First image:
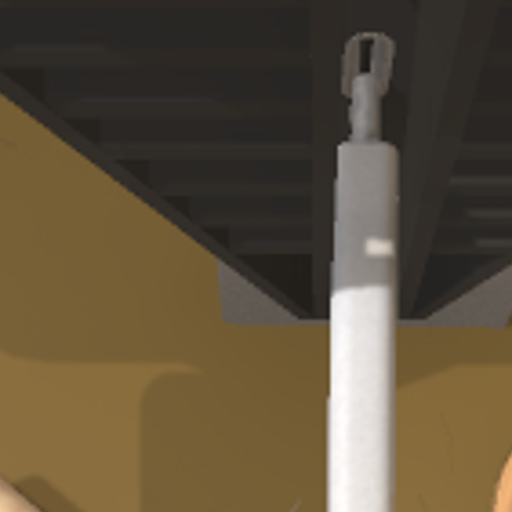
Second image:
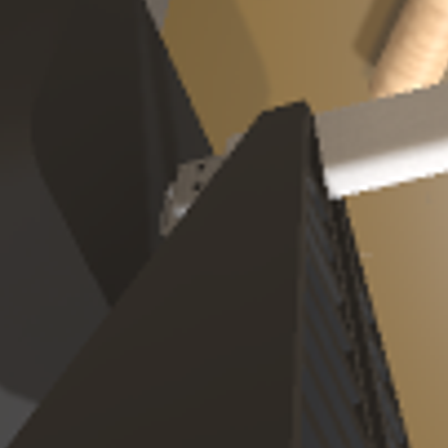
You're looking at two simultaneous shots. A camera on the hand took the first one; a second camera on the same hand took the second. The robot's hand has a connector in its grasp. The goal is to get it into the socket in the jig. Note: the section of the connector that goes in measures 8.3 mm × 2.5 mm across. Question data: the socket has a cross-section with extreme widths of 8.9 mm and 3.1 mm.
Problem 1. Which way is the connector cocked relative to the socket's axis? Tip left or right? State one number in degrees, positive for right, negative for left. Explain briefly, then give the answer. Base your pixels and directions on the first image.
Tip at x=365, y=100
30 mm back along its center line: x=361, y=422
If it were straight, that would be at x=365, y=427
The difference has a component of 3.8 px left
At about 10.98 px/mm, that's 3.8 / 10.98 = 0.3 mm
Its rear end leans asin(0.3 / 30) = 1° that way, so its tip points right
So: +1
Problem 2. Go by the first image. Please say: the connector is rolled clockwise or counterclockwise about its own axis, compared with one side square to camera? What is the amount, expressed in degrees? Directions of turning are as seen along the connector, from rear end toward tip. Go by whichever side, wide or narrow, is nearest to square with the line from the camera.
2° clockwise
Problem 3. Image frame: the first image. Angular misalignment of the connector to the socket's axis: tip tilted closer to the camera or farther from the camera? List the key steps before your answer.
If it were straight, the connector would be seen about 61° from end-on
It's seen about 58° from end-on
Its rear end leans 61 - 58 = 3° closer to the camera, so its tip points farther from the camera
So: Farther
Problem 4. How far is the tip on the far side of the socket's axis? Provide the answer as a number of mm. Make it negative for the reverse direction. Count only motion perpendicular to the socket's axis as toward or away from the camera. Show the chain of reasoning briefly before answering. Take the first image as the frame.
The first image: tip at x=365, y=100, socket at x=367, y=68
The second image: tip at x=178, y=190, socket at x=171, y=215
Let g be the gap along the axis, d the offset away from the first image's camera, and s the offset to the right in the first image
s ≈ -0.2 mm
In the first image it looks 2.5 mm out along the axis: 0.86 g + 0.51 d = 2.5
In the second image it looks -2.7 mm across the axis (down is positive): -0.63 d - 0.77 s = -2.7
Solving: g = 0.2 mm, d = 4.5 mm
So: +4.5
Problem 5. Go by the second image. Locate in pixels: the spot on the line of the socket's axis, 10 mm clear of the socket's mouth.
x=248, y=193
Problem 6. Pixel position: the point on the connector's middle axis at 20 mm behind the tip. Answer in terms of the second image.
x=329, y=153
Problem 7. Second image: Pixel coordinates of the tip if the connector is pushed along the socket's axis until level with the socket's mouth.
x=175, y=191
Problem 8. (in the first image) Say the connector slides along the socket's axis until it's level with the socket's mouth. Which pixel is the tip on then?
x=365, y=96
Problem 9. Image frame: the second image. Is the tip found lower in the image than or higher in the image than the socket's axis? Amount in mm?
2.7 mm higher
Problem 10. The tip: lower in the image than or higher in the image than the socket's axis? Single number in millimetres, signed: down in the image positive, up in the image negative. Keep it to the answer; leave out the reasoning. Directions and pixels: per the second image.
-2.7
